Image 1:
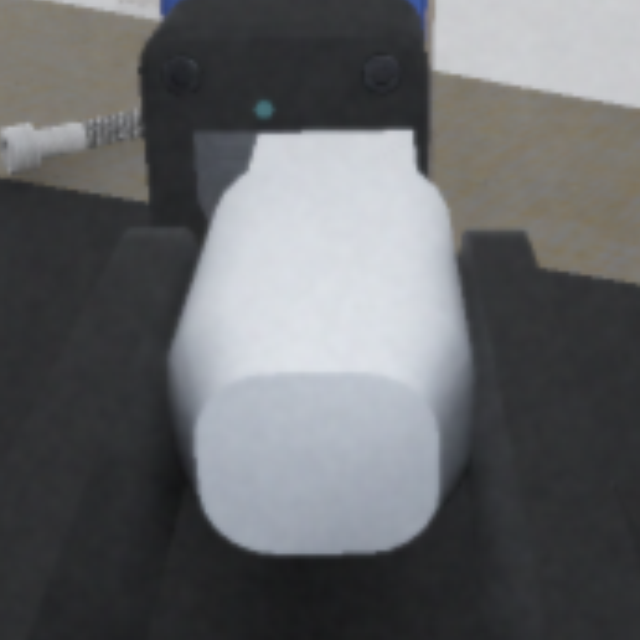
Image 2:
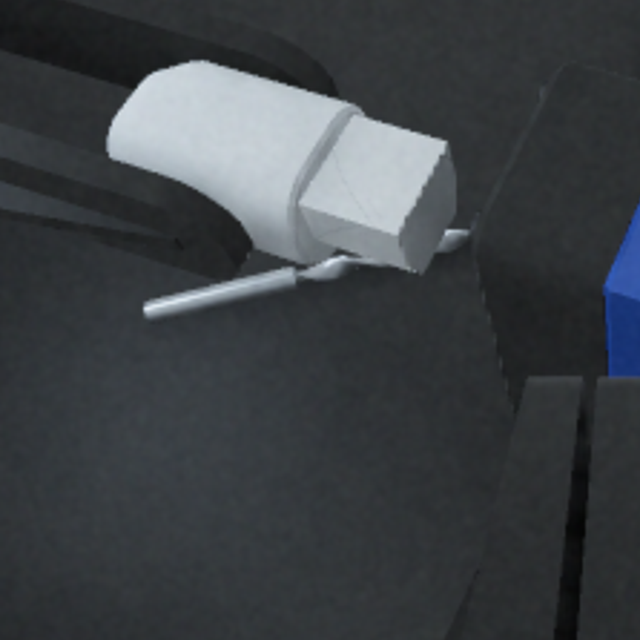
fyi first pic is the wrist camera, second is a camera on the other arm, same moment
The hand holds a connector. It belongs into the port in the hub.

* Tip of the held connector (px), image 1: (337, 193)
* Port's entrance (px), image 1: (268, 190)
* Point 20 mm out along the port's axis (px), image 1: (250, 267)
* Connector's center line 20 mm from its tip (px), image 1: (331, 281)
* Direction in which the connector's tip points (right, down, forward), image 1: [0.02, -0.33, 0.94]
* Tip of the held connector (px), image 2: (432, 216)
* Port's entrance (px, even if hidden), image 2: (535, 208)
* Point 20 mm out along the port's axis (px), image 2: (411, 171)
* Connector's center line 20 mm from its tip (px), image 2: (305, 177)
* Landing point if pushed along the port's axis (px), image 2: (508, 240)
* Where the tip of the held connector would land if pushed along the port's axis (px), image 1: (340, 154)
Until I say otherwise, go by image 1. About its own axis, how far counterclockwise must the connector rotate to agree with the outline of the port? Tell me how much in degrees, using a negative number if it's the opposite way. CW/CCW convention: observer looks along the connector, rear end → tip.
-1
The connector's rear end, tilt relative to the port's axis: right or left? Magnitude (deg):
0°
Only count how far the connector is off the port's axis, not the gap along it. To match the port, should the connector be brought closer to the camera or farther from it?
Farther
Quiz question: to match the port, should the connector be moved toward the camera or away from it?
Away from it
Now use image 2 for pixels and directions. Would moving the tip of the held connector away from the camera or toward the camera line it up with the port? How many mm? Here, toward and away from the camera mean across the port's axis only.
8.2 mm away
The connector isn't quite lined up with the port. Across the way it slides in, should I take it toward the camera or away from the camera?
away
